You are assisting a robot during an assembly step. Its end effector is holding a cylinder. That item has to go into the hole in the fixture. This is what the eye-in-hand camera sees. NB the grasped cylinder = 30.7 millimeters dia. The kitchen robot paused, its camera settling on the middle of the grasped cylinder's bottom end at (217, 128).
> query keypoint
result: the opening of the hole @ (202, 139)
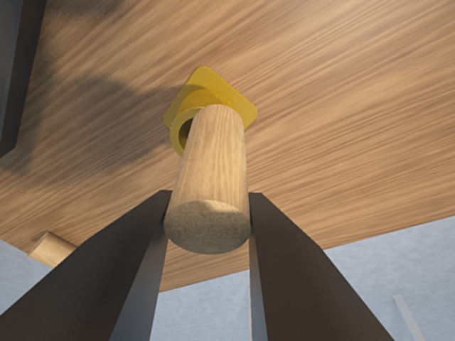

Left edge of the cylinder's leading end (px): (192, 123)
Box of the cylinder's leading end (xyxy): [192, 104, 243, 150]
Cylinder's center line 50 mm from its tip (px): (212, 185)
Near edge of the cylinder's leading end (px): (223, 105)
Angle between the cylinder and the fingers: 0°
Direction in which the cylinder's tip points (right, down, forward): [0.02, -0.62, 0.78]
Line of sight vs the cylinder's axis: 29°
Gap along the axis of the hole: 11 mm
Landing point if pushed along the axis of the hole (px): (219, 120)
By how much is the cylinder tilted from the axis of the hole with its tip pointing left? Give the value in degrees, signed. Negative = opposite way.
1
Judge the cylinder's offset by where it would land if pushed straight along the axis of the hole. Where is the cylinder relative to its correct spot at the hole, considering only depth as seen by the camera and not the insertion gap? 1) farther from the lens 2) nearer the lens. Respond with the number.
2
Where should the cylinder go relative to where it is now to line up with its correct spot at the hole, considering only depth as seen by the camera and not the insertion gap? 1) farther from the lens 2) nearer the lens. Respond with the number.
1
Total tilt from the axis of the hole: 2°
